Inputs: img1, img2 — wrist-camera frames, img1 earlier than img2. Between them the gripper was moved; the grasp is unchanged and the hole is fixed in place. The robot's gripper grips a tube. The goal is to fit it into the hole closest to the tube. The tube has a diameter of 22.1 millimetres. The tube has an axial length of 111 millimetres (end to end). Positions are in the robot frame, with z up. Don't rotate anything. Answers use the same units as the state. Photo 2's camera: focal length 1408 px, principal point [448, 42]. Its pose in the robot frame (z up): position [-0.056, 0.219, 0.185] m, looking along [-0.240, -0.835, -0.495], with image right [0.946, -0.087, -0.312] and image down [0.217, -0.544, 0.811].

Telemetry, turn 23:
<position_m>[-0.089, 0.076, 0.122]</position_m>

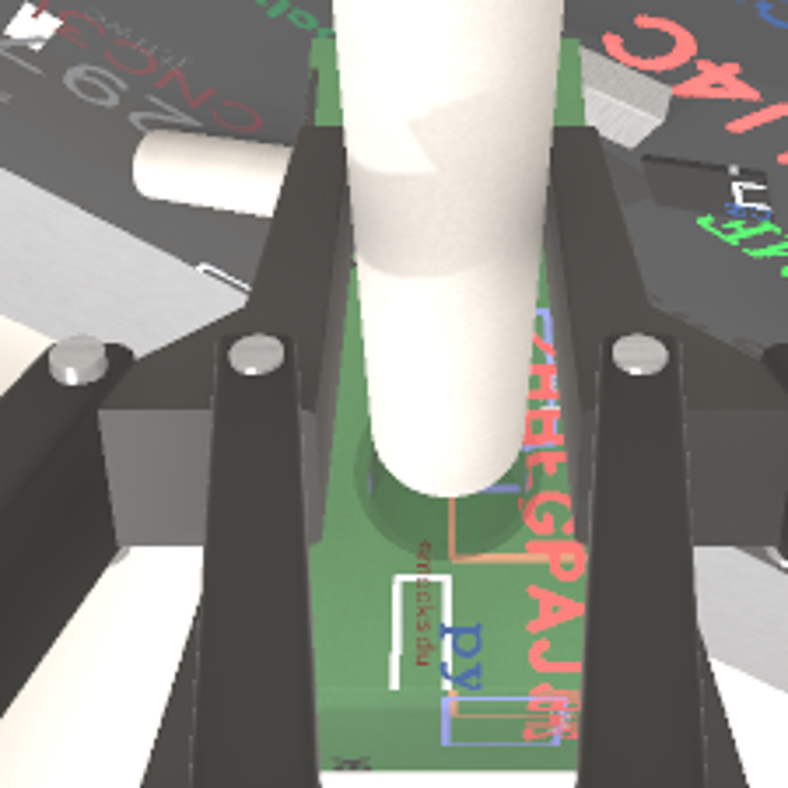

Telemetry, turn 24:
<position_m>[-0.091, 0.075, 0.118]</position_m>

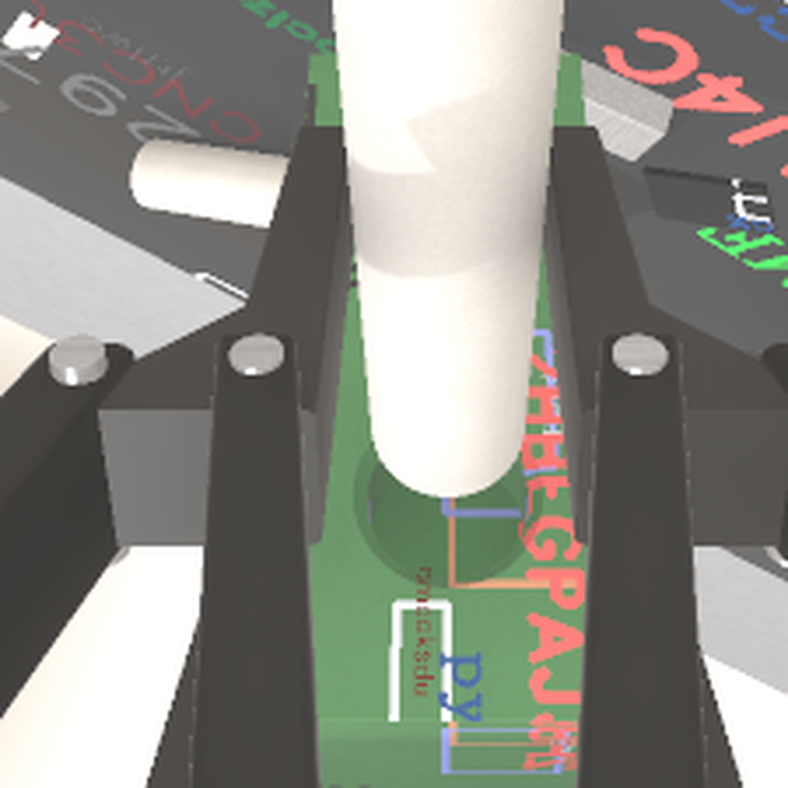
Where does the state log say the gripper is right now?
[-0.091, 0.075, 0.118]
